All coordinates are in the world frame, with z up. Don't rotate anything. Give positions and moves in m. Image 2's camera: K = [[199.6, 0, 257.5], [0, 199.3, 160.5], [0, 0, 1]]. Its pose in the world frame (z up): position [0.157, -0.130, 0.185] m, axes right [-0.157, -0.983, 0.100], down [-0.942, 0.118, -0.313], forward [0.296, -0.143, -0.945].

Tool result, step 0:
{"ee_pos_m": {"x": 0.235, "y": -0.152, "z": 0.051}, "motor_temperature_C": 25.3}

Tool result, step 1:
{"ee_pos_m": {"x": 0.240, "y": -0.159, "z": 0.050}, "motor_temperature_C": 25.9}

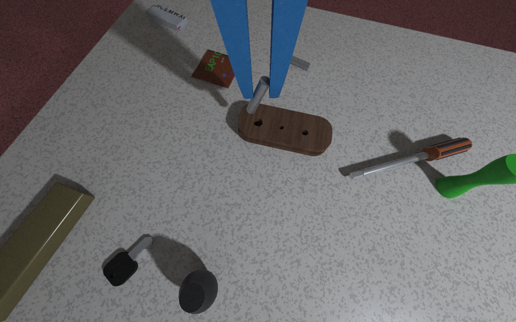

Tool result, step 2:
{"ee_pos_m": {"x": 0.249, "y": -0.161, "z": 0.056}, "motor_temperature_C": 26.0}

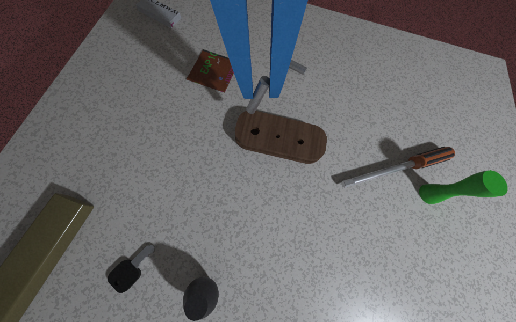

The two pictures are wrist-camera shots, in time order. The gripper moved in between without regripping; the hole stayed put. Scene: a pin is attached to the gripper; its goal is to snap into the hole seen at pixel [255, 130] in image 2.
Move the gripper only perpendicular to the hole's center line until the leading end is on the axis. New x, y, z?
{"x": 0.239, "y": -0.165, "z": 0.056}
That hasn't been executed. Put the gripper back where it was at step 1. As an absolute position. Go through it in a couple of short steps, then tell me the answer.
Now at {"x": 0.249, "y": -0.161, "z": 0.056}
Move by {"x": -0.009, "y": 0.002, "z": -0.006}
x: 0.249 - 0.009 = 0.240
y: -0.161 + 0.002 = -0.159
z: 0.056 - 0.006 = 0.050
Answer: {"x": 0.240, "y": -0.159, "z": 0.050}
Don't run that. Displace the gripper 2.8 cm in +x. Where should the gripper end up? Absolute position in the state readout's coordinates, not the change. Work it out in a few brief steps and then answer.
Now at {"x": 0.249, "y": -0.161, "z": 0.056}
Move by {"x": 0.028, "y": 0.000, "z": 0.000}
x: 0.249 + 0.028 = 0.277
y: -0.161 + 0.000 = -0.161
z: 0.056 + 0.000 = 0.056
Answer: {"x": 0.277, "y": -0.161, "z": 0.056}
